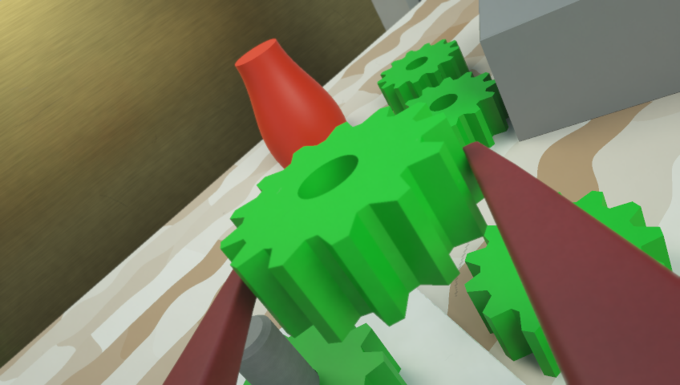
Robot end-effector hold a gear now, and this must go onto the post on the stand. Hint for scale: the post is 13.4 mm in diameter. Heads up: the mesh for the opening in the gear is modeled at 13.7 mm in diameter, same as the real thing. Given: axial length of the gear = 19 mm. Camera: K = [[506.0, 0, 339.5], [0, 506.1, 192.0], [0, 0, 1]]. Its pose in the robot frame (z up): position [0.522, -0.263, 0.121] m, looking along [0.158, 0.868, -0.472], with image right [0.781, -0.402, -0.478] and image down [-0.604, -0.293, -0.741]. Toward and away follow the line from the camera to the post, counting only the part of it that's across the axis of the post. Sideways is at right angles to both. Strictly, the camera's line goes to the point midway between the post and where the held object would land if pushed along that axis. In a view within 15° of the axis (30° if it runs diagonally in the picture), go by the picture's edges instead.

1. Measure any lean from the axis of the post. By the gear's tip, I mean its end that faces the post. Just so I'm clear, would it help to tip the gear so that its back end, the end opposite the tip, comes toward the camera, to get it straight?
Yes
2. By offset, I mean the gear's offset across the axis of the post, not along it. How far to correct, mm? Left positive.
34.1 mm
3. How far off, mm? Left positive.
-34.1 mm
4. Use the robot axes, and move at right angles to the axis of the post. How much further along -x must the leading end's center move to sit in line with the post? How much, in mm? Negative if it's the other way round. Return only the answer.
34.4
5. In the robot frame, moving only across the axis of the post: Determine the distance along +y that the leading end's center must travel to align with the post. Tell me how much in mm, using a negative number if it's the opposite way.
16.9
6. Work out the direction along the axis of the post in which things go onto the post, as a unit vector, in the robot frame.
[0.00, 0.00, -1.00]
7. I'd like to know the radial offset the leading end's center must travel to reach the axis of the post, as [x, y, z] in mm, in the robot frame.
[-34.4, 16.9, 0.0]
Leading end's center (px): (373, 245)
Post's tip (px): (243, 333)
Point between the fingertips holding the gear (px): (356, 209)
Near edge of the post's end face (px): (249, 345)
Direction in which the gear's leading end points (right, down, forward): [0.50, 0.76, 0.40]
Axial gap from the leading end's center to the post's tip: 8.5 mm
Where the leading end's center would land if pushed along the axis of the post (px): (390, 272)
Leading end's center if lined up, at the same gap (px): (222, 311)
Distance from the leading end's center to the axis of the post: 38.3 mm
